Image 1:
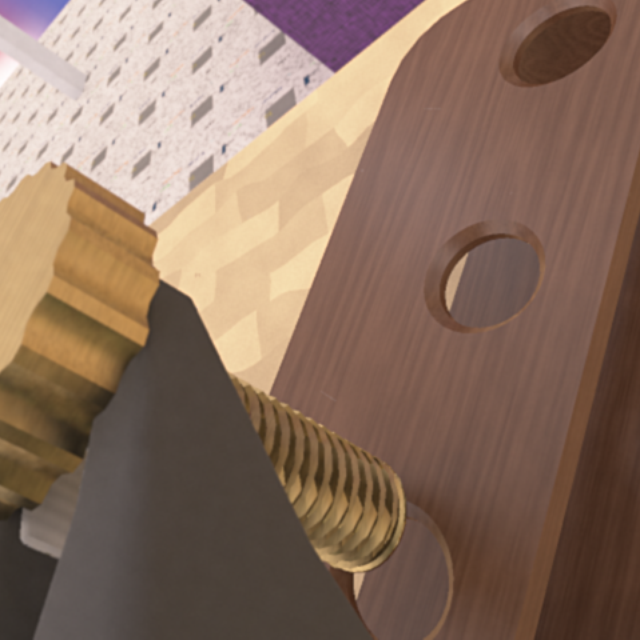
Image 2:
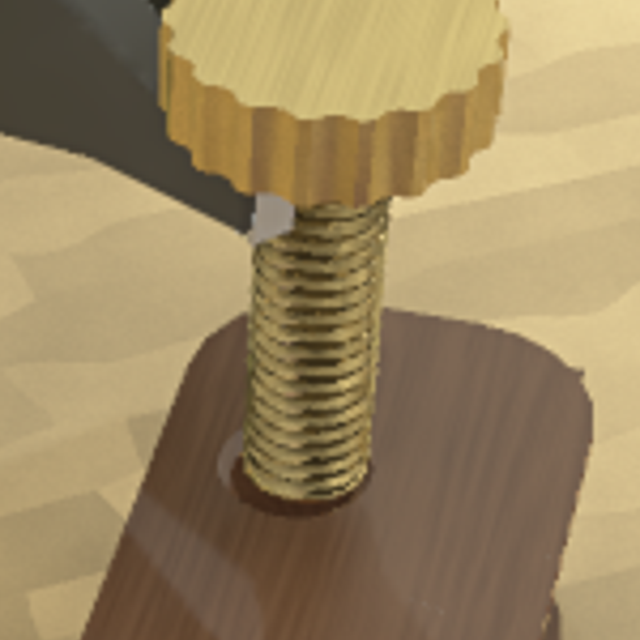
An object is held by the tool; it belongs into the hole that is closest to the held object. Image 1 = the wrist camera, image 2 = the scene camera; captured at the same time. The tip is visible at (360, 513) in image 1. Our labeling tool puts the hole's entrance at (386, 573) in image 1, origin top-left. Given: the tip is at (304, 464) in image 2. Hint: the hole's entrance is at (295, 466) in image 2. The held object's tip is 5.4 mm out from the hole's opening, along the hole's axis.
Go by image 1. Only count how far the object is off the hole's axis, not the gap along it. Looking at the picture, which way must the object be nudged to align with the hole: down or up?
Down
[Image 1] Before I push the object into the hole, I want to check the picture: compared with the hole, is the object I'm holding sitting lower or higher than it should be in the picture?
higher
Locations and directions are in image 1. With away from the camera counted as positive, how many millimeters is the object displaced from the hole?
2 mm
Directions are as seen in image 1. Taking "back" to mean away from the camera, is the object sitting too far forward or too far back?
too far back
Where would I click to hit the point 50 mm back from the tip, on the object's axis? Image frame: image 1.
(71, 358)
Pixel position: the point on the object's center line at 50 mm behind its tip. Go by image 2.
(328, 125)
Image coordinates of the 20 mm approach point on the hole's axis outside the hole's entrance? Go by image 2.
(304, 341)
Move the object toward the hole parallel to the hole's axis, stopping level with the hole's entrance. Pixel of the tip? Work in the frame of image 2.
(302, 497)
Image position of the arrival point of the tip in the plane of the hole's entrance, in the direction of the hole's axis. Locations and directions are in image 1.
(386, 527)
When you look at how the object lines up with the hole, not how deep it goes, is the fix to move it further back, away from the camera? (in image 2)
Yes
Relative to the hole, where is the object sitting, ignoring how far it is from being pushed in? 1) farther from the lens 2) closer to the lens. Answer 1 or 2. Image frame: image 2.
2
